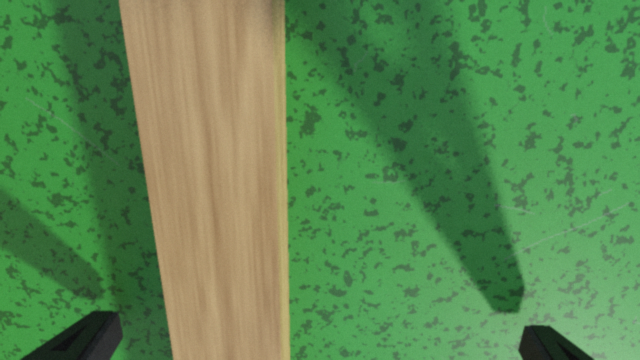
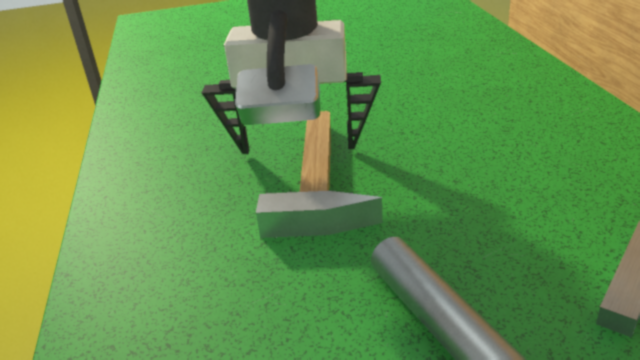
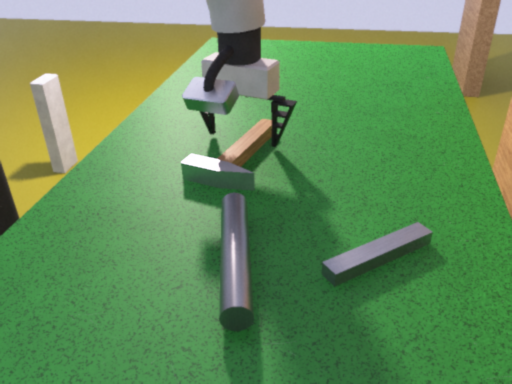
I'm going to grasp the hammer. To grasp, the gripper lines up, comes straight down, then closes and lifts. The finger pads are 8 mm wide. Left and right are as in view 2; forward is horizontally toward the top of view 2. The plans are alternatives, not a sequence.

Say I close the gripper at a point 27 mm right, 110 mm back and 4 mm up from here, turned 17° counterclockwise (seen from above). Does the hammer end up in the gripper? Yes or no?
No

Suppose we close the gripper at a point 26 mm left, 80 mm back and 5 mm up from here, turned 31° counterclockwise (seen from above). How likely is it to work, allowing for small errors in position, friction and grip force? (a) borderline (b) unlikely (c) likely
b

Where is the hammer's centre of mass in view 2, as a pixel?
(309, 207)

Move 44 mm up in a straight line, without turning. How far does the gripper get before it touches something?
All the way
